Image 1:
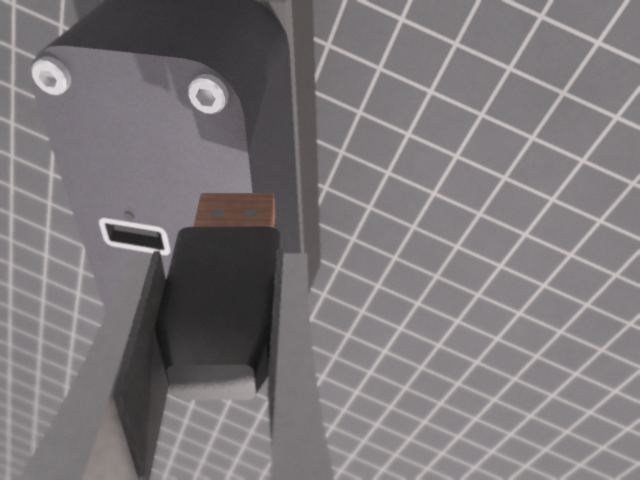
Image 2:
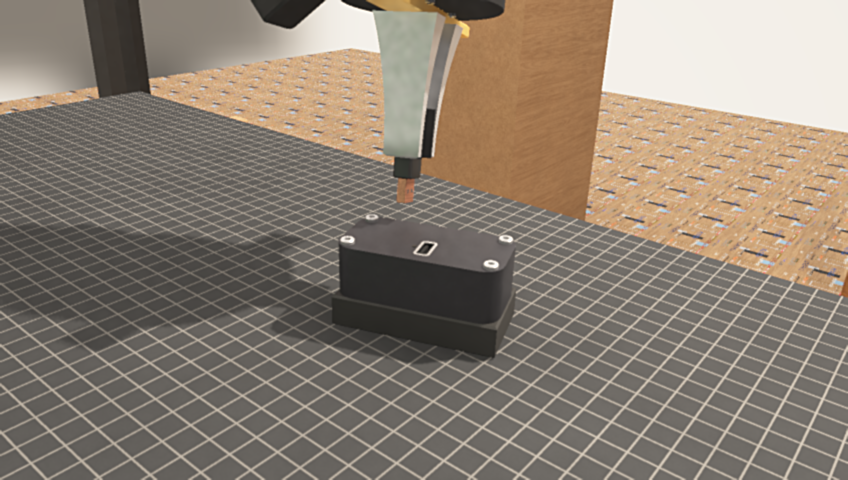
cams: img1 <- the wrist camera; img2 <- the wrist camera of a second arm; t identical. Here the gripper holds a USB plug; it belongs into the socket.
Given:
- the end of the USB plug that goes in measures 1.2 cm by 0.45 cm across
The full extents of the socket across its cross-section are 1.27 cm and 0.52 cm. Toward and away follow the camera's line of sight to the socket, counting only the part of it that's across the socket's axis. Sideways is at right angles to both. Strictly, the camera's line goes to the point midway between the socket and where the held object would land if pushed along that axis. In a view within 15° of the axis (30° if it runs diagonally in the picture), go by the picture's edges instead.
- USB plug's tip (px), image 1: (238, 203)
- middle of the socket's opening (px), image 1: (134, 236)
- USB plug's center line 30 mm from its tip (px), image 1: (218, 338)
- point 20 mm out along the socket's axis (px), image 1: (84, 306)
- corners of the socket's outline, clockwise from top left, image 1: (103, 221), (161, 231), (165, 251), (109, 241)
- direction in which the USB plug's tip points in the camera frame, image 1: [-0.01, -0.63, 0.78]
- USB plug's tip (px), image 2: (404, 202)
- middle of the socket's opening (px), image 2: (425, 248)
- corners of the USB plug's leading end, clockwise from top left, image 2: (396, 202), (404, 200), (413, 201), (404, 203)
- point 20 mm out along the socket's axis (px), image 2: (426, 207)
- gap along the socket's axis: 9.4 mm
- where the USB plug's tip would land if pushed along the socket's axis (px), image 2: (404, 219)
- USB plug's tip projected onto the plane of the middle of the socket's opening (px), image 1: (256, 171)
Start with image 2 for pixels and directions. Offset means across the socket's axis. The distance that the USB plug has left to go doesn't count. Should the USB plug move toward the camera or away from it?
toward
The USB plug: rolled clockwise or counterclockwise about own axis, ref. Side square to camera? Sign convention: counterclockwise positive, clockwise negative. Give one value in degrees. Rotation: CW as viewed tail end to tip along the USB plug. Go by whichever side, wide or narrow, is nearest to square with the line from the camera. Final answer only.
-20
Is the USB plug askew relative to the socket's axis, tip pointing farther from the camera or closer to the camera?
closer
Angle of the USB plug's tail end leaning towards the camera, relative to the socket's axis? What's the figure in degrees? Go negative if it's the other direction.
-15
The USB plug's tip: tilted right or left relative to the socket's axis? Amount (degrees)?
left, 3°
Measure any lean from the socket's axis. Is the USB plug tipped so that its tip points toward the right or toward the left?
Its tip points toward the left.
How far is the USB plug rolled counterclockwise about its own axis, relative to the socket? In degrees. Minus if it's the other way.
-1
